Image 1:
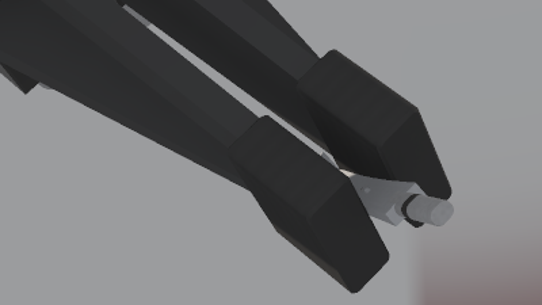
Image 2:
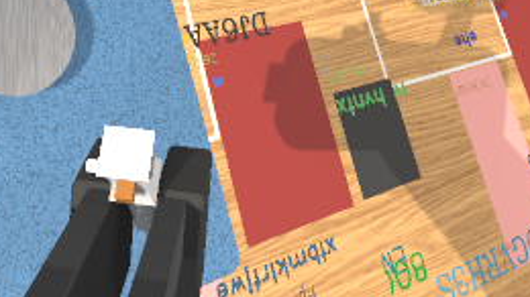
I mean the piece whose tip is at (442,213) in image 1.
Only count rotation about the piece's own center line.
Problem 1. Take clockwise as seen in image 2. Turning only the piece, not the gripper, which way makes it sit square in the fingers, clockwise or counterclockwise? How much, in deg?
0°
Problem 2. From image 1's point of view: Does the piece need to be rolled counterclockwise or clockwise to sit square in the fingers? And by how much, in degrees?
0°
